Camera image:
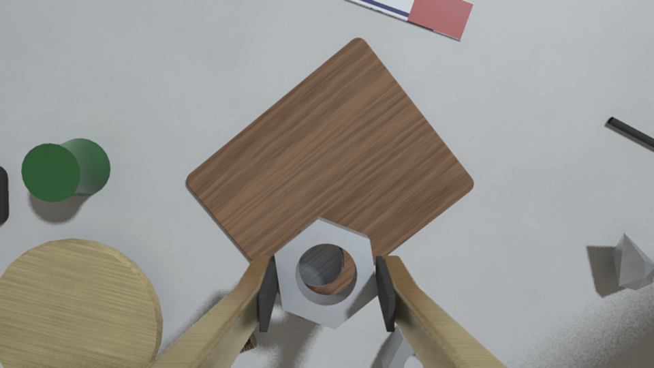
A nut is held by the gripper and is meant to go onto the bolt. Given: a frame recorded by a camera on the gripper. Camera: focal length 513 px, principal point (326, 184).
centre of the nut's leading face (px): (326, 266)
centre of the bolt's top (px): (318, 262)
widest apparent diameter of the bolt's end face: 47 px
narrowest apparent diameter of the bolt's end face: 46 px
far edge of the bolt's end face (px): (317, 285)
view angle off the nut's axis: 9 deg
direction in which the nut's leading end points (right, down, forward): [0.01, 0.01, 1.00]
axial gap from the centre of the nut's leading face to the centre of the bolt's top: 9 mm
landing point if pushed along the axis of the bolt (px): (327, 260)
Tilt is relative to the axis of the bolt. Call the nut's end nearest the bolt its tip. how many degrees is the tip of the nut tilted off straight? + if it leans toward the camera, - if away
-8°
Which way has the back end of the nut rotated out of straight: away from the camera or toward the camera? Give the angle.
Toward the camera, 8°
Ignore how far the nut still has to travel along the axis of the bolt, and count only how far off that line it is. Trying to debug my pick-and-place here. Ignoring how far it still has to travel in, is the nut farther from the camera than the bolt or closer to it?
Closer
